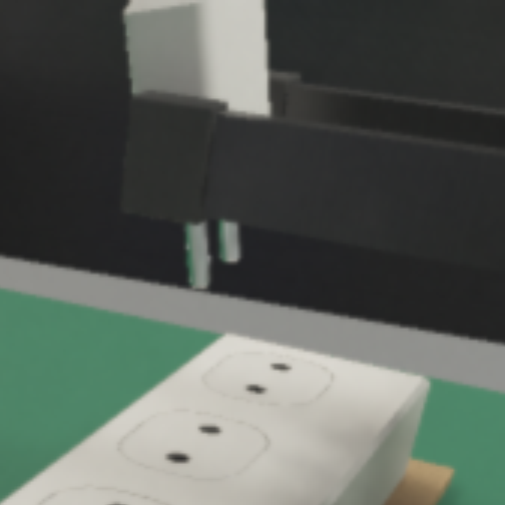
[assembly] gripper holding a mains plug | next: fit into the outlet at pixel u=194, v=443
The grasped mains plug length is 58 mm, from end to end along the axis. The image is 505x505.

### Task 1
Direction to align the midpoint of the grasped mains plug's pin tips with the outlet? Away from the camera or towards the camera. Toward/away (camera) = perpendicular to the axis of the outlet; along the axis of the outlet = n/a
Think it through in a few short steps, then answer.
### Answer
Tip at [216, 272], outlet at [194, 443]
Gap along the axis ≈ 29.6 mm
Pushed straight in, it lands at [197, 396]
Its miss has a component of 46.6 px away from the camera
Scale that way ≈ 1.63 px/mm
Offset = 46.6 / 1.63 = 28.6 mm
Answer: towards
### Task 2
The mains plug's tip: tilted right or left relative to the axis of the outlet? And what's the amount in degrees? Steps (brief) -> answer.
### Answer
Tip at [216, 272]
50 mm back along its center line: [197, 24]
If it were straight, that would be at [254, 21]
The difference has a component of 56.1 px left
At about 4.91 px/mm, that's 56.1 / 4.91 = 11.4 mm
Its rear end leans asin(11.4 / 50) = 13° that way, so its tip points right
Answer: right, 13°
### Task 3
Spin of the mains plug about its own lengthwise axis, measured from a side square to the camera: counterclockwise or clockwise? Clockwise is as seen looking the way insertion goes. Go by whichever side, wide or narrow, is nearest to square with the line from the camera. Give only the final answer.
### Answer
clockwise
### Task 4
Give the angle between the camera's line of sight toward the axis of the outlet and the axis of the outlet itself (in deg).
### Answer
67°
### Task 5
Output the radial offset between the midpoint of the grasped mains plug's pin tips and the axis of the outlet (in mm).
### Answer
28.6 mm
